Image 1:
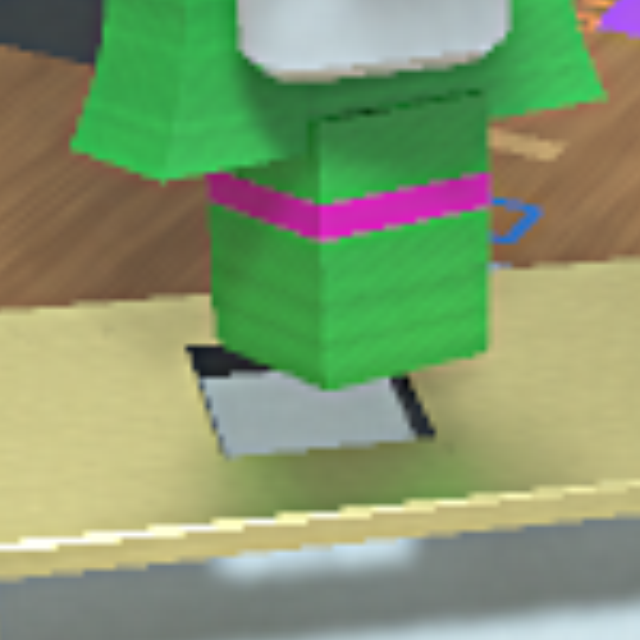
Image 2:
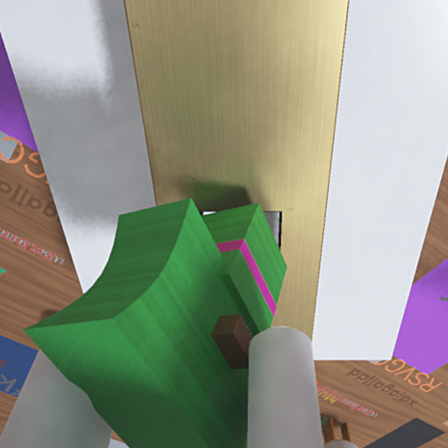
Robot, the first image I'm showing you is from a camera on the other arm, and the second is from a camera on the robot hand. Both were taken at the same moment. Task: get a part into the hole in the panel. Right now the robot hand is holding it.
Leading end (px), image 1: (351, 349)
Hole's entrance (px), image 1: (308, 390)
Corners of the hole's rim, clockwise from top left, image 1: (191, 349), (382, 332), (429, 434), (227, 453)
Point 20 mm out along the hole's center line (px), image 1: (313, 205)
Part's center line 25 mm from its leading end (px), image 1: (344, 92)
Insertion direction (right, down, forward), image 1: [-0.03, 0.85, 0.53]
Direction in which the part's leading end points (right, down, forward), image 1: [0.03, 0.95, 0.32]
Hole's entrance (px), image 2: (241, 243)
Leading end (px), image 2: (239, 240)
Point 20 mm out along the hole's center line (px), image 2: (239, 300)
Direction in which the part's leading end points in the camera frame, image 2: [0.23, -0.58, 0.78]
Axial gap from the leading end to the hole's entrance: 3.9 mm
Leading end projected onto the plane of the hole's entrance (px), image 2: (239, 230)
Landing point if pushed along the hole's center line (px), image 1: (350, 384)
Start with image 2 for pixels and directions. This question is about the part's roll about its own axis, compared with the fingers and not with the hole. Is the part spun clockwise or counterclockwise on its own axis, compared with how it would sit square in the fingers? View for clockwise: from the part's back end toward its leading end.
Counterclockwise
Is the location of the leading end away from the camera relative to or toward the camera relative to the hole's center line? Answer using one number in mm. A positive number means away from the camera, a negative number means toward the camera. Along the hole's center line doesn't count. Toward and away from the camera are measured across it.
-4.2
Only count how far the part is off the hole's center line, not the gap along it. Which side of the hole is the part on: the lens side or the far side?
the lens side
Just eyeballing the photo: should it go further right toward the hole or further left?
It should go further right.
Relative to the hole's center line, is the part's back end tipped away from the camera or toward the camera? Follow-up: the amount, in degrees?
Away, 1 degree
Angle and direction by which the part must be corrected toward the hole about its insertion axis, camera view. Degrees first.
22° clockwise
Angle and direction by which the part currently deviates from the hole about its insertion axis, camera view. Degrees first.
22° counterclockwise
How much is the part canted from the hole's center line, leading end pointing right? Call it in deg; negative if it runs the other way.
13
